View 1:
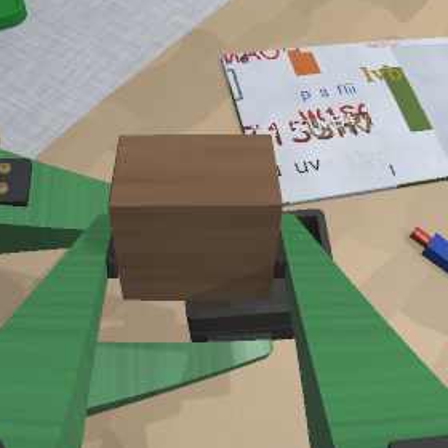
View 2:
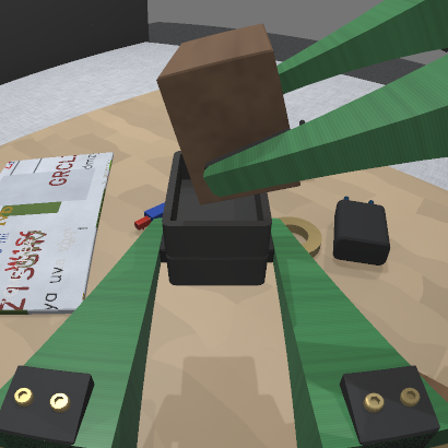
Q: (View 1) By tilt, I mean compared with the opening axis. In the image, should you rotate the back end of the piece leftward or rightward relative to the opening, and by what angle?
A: Leftward, 2°
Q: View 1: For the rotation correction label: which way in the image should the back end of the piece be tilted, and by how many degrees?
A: Left, 2°
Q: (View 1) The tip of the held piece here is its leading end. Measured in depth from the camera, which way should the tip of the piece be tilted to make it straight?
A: Away from the camera
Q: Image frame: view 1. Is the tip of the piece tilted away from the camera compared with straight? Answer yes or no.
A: no
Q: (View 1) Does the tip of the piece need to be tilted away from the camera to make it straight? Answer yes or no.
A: yes
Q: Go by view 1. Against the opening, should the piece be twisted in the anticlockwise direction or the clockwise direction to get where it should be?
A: anticlockwise
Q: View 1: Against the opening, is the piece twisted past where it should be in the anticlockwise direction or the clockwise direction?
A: clockwise
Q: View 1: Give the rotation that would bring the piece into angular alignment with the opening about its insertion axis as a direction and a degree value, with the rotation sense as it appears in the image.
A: anticlockwise 3 deg
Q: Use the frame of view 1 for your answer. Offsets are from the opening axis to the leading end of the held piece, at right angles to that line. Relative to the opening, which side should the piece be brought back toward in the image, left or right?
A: Right
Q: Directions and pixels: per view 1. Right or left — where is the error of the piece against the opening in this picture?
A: Left
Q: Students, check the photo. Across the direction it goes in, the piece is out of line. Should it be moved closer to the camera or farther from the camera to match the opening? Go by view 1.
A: Farther
